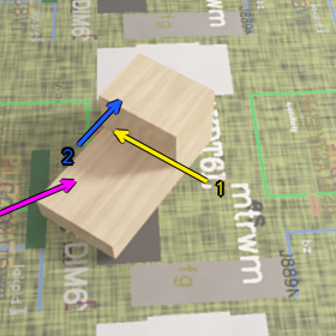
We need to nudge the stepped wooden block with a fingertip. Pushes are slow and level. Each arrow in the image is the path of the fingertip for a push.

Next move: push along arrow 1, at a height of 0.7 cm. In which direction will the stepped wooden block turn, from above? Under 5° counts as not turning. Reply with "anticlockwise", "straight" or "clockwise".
anticlockwise
